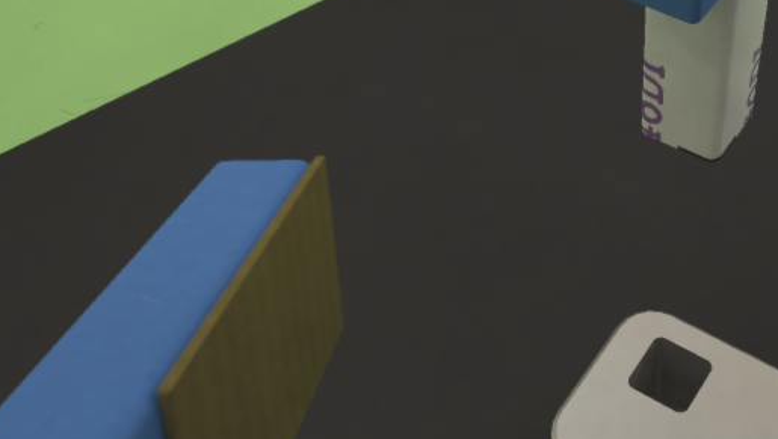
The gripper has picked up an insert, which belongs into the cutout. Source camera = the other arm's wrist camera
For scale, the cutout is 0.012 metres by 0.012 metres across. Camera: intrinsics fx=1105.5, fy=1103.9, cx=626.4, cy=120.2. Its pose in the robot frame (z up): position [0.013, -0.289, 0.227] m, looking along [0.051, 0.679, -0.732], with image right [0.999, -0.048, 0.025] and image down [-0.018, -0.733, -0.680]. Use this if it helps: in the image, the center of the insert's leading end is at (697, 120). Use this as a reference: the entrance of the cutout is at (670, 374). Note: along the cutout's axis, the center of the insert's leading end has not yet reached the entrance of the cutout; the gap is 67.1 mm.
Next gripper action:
It's lined up and straight, so push it straight in.
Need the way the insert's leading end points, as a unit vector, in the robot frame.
[0.01, 0.00, -1.00]
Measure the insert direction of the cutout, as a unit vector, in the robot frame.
[0.00, 0.00, -1.00]
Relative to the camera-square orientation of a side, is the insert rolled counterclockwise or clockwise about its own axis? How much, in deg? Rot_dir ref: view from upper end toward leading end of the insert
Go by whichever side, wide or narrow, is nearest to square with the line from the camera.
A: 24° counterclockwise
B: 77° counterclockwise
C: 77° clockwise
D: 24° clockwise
D
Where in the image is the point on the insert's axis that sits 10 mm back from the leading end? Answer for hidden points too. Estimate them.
(701, 67)
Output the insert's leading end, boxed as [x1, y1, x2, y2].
[637, 77, 755, 165]
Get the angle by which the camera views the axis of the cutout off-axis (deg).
30°
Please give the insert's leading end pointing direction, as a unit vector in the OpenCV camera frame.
[-0.01, 0.68, 0.73]
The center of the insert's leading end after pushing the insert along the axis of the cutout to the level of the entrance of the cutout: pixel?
(670, 374)
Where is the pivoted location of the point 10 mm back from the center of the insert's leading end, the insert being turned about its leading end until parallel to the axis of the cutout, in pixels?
(702, 67)
